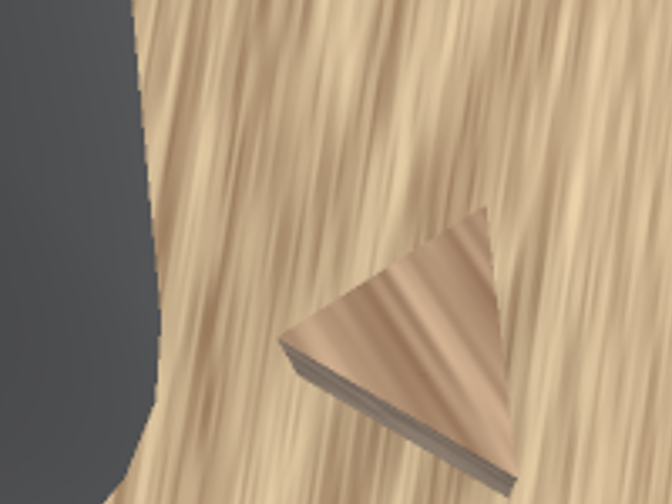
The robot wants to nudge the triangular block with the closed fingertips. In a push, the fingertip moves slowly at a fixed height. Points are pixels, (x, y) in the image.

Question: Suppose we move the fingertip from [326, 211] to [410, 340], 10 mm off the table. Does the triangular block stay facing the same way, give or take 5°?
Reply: Yes
